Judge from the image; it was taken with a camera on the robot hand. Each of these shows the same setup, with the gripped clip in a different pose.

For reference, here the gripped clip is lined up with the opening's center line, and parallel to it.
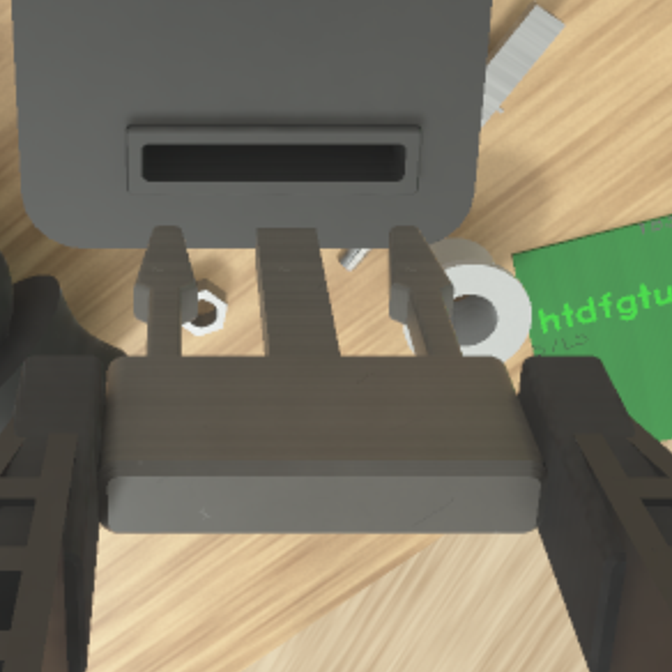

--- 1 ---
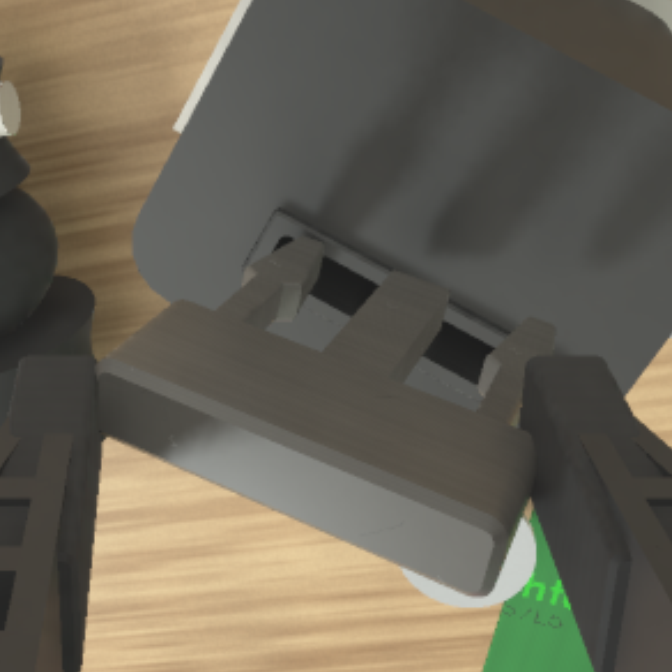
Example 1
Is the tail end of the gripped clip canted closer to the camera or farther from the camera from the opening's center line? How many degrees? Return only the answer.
Closer, 5 degrees
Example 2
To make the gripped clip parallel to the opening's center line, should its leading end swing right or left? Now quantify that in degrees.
Left, 14 degrees
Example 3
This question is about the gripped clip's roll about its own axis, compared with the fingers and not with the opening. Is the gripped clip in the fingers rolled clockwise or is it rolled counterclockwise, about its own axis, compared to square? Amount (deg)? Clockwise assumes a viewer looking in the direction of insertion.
Clockwise, 11 degrees

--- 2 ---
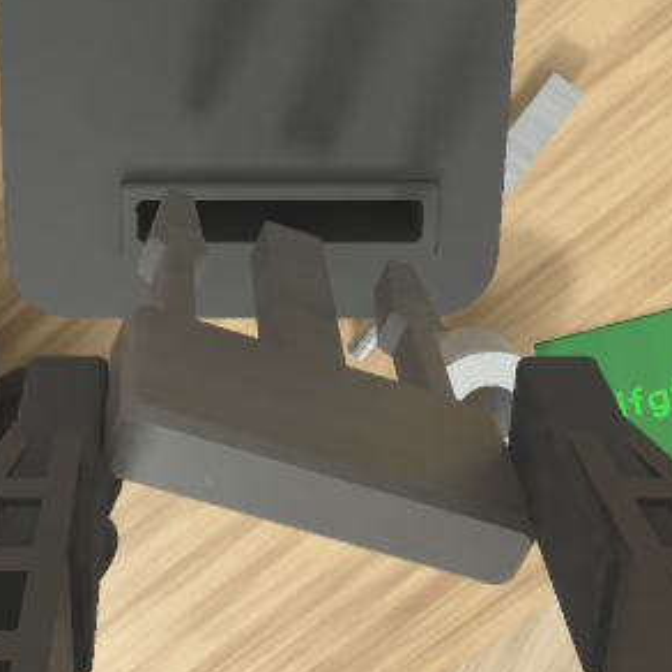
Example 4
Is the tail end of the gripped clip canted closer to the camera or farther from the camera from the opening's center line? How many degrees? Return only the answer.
Farther, 6 degrees
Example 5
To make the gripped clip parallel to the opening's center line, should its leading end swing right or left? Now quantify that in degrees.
Left, 1 degree
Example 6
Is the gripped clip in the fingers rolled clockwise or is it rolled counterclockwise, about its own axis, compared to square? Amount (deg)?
Clockwise, 20 degrees

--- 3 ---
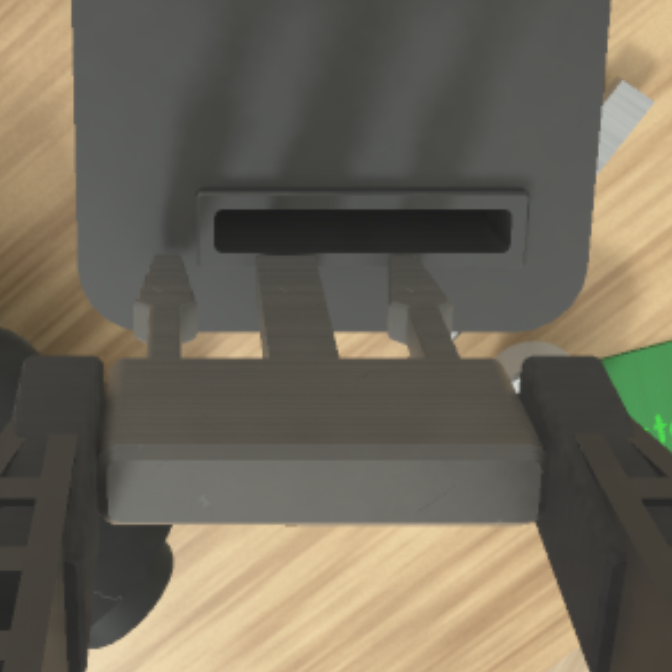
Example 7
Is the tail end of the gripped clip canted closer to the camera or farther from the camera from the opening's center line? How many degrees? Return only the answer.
0 degrees
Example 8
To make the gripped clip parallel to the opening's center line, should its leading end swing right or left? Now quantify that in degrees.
0 degrees
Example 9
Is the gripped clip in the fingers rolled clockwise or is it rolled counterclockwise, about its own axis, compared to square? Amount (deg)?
0 degrees
